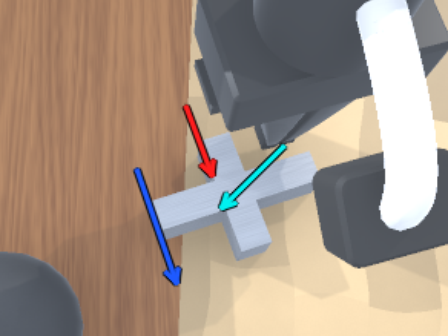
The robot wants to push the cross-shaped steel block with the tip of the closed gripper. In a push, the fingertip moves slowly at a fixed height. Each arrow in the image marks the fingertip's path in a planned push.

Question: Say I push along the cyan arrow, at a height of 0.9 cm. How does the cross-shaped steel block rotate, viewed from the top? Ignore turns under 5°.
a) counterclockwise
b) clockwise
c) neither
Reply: c
